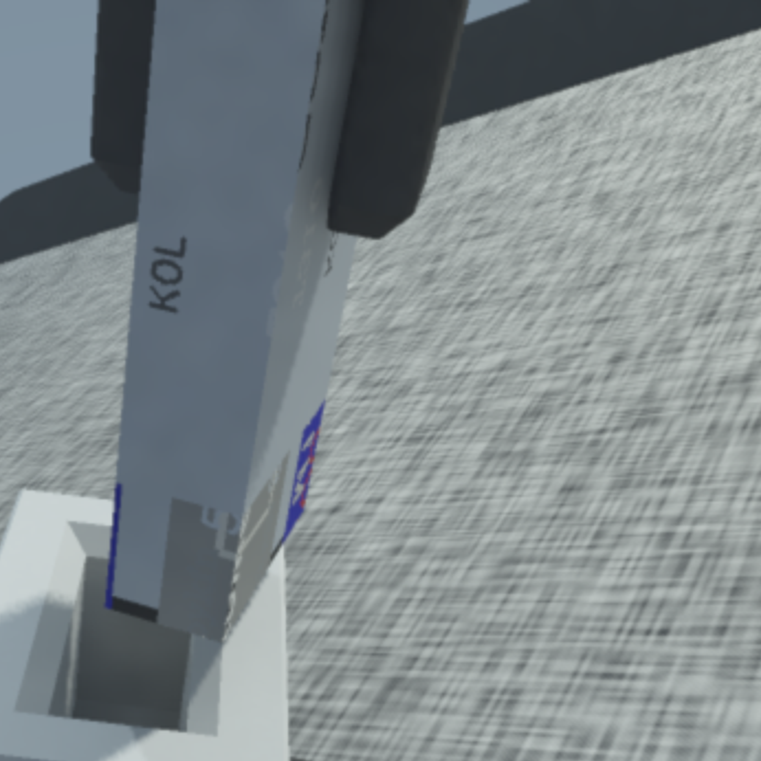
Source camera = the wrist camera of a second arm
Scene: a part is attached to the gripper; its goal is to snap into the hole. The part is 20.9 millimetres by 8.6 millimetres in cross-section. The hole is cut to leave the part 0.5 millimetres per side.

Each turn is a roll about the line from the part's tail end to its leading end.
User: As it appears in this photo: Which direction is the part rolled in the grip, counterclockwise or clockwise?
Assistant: Clockwise
